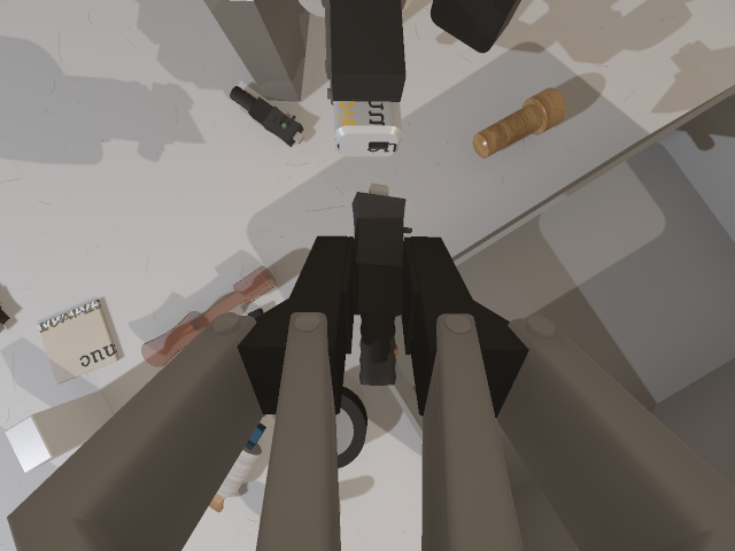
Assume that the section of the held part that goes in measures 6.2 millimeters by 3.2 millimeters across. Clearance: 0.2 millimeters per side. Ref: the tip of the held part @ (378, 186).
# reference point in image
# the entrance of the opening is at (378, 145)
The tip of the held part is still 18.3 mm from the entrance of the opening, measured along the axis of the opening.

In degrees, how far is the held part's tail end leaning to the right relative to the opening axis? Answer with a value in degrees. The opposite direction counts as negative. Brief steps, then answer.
Tip at (378, 186)
50 mm back along its center line: (378, 339)
If it were straight, that would be at (387, 339)
The difference has a component of 9.6 px to the left
At about 3.4 px/mm, that's 9.6 / 3.4 = 2.8 mm
Its tail end leans asin(2.8 / 50) = 3° that way, so its tip points to the right
So: -3

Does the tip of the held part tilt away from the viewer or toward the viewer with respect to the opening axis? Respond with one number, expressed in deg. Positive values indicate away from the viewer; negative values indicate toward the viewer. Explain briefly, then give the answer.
If it were straight, the held part would be seen about 61° from end-on
It's seen about 59° from end-on
Its tail end leans 61 - 59 = 2° toward the viewer, so its tip points away from the viewer
So: 2

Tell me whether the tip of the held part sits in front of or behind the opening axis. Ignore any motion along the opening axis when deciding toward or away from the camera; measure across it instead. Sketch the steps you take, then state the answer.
Tip at (378, 186), opening at (378, 145)
Gap along the axis ≈ 18.3 mm
Pushed straight in, it lands at (375, 138)
Its miss has a component of 6.9 px toward the viewer
Scale that way ≈ 1.85 px/mm
Offset = 6.9 / 1.85 = 3.7 mm
So: In front

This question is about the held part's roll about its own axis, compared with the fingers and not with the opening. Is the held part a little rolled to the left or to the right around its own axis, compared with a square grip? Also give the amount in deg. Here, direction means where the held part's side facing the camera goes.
Right, 15 degrees

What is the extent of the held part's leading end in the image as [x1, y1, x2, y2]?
[369, 183, 387, 189]

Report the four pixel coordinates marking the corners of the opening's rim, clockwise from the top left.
(370, 142), (388, 142), (386, 148), (369, 148)

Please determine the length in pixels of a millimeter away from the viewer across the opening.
1.8

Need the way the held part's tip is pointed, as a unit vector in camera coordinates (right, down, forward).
[0.01, -0.97, 0.25]

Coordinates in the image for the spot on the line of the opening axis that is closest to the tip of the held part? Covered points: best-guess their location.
(381, 191)
